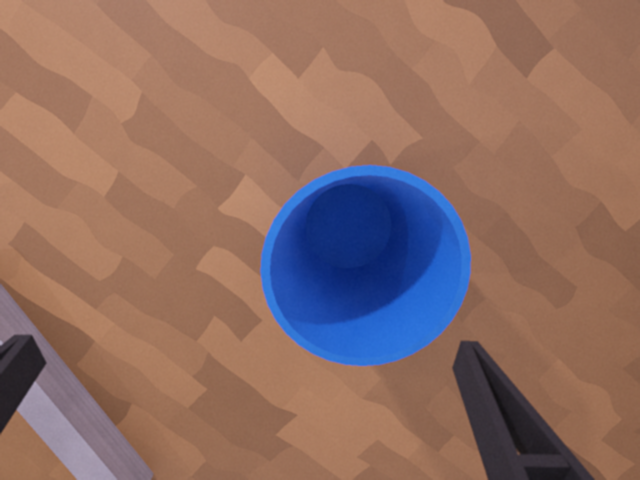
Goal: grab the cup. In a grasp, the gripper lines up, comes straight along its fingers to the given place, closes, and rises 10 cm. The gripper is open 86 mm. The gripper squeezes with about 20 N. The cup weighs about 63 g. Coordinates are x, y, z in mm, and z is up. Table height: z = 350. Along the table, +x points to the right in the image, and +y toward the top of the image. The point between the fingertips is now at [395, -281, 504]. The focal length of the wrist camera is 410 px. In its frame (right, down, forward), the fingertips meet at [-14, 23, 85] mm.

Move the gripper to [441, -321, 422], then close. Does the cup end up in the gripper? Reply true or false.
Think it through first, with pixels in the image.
Open fingertips: [288, 337] and [488, 340]
Their height above the table: 72 mm
Way in: clear.
The fingers overlap it by 13 mm from their tips.
They meet a corner or a slope.
That's too steep for friction to hold.
Answer: false

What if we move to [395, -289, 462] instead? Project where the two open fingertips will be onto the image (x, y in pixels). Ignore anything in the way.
[131, 306] and [408, 310]

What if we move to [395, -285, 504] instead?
[43, 368] and [454, 373]

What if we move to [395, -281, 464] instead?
[125, 282] and [411, 287]
